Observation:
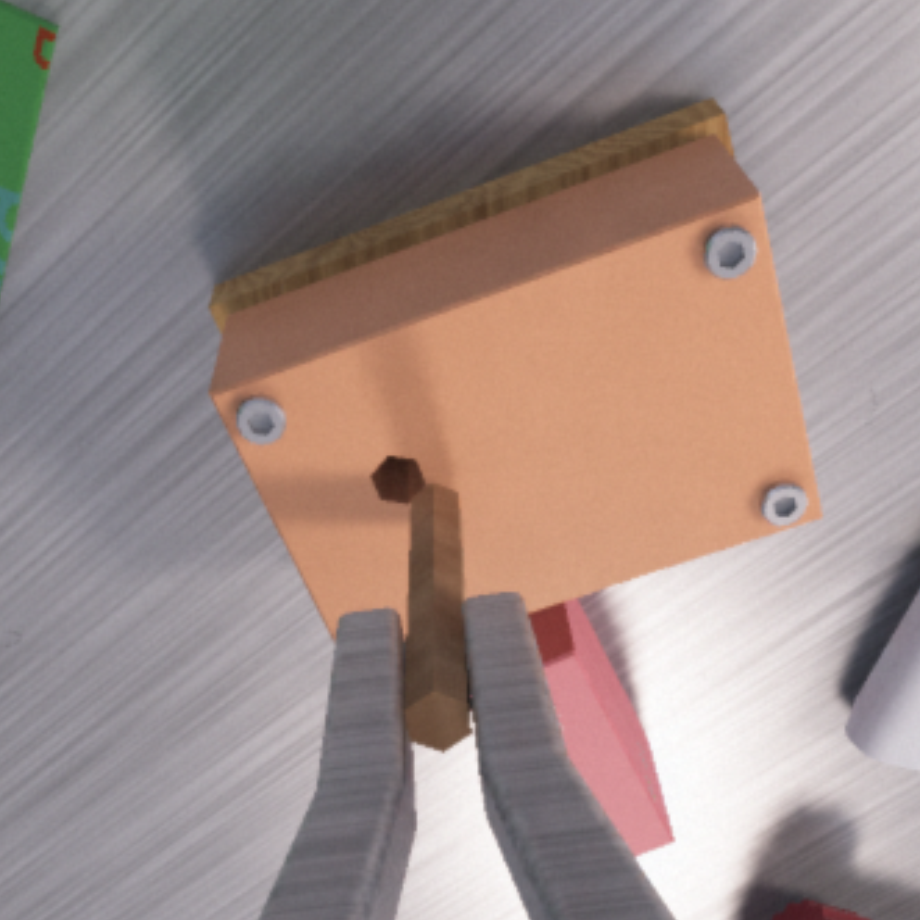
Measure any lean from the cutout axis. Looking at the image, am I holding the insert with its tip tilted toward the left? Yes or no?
No
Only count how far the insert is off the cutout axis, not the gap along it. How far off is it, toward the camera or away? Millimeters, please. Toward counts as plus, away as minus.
-3.0 mm
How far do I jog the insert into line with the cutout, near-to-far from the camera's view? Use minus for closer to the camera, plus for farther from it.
-3.0 mm
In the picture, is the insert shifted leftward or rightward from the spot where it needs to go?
It's shifted rightward.
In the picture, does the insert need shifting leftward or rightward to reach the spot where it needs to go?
It needs shifting leftward.
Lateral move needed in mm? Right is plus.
-5.3 mm
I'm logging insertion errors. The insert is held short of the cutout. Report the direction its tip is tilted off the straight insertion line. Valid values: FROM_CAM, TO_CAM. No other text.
FROM_CAM
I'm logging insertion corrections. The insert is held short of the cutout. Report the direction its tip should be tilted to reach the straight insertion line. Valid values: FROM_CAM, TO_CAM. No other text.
TO_CAM
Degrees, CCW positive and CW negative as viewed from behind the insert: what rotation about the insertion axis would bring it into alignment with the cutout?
12°
